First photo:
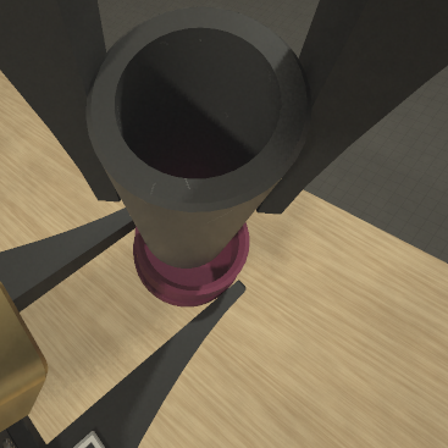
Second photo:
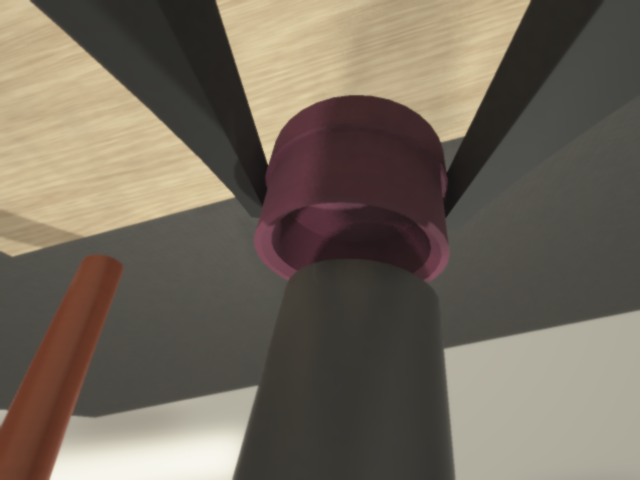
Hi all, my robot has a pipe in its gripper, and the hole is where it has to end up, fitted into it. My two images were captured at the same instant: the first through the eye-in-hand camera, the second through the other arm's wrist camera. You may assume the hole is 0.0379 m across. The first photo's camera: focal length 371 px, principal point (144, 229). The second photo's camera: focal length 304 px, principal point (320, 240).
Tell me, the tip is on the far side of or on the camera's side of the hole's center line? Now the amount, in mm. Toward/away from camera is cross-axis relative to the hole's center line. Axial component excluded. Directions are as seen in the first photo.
0 mm
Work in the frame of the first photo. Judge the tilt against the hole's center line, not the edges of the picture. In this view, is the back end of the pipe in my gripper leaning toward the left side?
Yes
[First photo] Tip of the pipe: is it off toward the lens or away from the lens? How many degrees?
Away from the lens, 7°
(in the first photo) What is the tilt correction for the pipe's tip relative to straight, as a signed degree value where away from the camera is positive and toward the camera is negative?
-7°
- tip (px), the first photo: (185, 224)
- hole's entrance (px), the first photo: (191, 237)
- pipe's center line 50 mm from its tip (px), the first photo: (189, 180)
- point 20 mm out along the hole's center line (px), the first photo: (197, 220)
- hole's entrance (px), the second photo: (347, 259)
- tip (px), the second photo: (359, 304)
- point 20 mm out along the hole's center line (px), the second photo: (340, 344)
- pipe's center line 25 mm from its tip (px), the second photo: (345, 442)
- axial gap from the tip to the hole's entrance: 12 mm
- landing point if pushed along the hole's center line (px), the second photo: (361, 256)
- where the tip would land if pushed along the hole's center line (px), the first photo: (183, 234)
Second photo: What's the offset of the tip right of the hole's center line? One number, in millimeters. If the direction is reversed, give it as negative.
3
